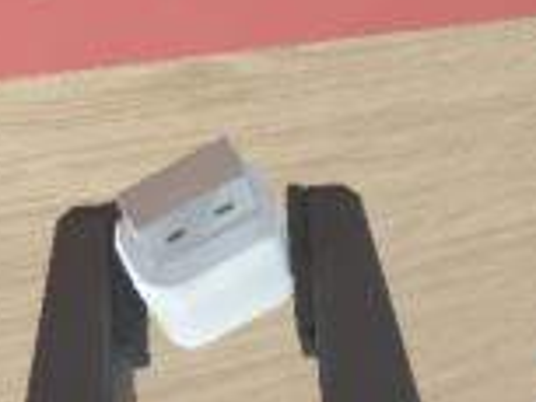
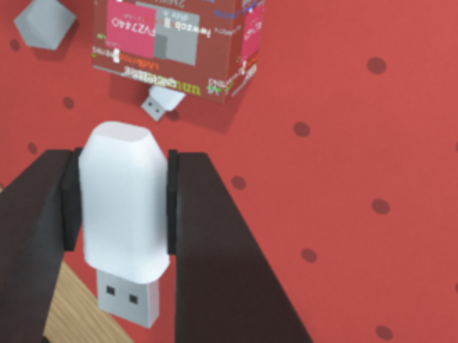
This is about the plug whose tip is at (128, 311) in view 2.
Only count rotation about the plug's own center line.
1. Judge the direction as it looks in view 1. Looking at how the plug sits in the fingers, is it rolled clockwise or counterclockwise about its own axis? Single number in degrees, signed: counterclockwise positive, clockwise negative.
25

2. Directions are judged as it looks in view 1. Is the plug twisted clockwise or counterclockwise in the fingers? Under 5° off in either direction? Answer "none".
counterclockwise

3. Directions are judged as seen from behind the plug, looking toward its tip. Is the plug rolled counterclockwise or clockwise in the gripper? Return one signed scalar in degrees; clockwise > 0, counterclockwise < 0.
25

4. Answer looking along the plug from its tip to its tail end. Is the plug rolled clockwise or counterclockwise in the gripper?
counterclockwise
